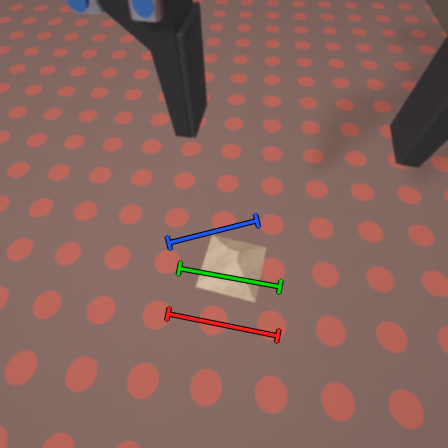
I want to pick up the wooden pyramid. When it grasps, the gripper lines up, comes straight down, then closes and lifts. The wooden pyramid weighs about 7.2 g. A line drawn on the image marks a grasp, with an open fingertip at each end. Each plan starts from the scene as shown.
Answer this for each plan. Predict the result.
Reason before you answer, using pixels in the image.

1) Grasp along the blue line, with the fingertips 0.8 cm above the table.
Open fingertips: (168, 242) and (256, 220)
Way in: clear.
The fingers overlap it by 0.1 cm from their tips.
They only catch its edge, so the first finger pushes it aside.
Answer: A finger catches its edge, and pushes it aside.

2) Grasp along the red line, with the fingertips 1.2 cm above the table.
Open fingertips: (168, 313) and (277, 335)
Way in: clear.
Between the pads: nothing. They close 2.2 cm to the side of it.
Answer: The fingers miss it, and close on air.
